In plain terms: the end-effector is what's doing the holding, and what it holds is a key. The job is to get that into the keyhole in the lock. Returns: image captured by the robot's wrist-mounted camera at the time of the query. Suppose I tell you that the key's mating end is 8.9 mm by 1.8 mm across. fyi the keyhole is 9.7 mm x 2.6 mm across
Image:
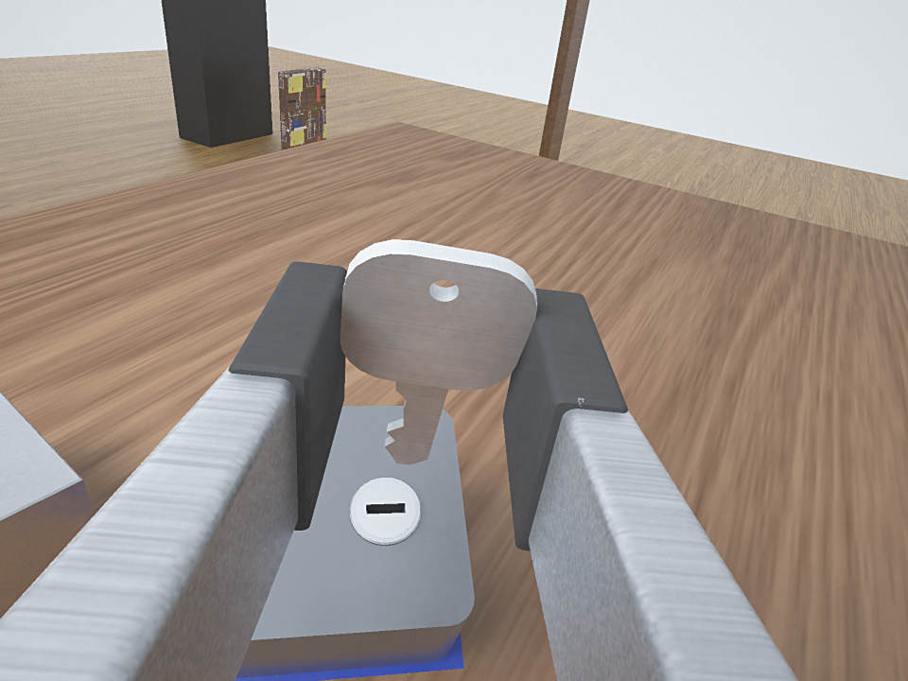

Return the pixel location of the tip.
[403, 460]

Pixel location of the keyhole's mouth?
[385, 508]

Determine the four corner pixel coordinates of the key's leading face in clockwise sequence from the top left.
[397, 455], [410, 457], [409, 465], [396, 463]

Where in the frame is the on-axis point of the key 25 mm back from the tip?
[420, 385]

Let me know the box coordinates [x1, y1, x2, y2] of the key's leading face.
[396, 455, 410, 465]

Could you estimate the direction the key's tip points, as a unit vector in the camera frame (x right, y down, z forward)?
[-0.18, 0.64, 0.74]

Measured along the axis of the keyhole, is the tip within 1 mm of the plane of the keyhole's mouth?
no

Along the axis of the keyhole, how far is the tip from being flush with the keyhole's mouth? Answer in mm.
36 mm

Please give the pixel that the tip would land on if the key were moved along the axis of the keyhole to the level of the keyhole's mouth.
[391, 533]

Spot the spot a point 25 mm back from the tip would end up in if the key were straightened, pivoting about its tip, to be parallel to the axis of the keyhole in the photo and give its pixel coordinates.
[415, 386]

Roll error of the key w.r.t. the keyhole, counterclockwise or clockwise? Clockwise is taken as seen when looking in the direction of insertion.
clockwise

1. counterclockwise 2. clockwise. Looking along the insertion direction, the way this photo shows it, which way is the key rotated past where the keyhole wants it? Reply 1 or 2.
2

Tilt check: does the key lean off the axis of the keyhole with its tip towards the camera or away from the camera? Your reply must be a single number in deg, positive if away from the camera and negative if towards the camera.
-1

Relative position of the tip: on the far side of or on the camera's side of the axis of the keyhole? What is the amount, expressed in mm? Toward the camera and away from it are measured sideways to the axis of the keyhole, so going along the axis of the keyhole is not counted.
6 mm to the camera's side

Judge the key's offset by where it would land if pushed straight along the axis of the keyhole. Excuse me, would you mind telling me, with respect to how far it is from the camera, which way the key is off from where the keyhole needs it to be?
Too near the camera

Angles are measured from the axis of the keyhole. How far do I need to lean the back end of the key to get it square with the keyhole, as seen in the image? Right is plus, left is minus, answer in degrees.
-2°

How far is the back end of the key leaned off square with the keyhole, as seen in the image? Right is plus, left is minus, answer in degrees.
2°

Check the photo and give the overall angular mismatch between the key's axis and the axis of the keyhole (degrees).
2
